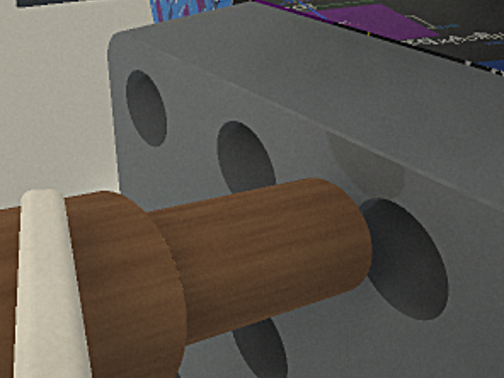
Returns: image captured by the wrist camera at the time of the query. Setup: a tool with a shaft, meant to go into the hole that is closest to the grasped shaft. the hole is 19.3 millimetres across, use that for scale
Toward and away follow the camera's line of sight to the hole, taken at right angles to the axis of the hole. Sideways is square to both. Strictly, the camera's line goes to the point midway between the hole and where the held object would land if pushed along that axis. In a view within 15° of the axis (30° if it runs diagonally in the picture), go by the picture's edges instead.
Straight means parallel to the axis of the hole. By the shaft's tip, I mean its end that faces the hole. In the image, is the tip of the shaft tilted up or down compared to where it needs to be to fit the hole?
down

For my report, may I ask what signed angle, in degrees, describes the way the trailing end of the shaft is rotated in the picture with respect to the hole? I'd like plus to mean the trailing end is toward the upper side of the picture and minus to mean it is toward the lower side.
+3°

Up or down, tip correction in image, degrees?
Up 3°

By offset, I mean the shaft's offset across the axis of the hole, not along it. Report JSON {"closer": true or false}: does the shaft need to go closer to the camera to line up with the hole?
{"closer": true}

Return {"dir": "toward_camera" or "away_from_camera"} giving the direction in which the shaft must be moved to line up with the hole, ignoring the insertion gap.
{"dir": "toward_camera"}

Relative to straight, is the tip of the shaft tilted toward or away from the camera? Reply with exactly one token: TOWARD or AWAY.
AWAY

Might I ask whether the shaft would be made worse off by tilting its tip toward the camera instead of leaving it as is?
No

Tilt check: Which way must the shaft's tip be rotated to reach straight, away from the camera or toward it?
The tip must be rotated 15° toward the camera.

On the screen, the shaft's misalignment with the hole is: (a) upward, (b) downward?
(a) upward

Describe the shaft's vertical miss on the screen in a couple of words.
Too far up
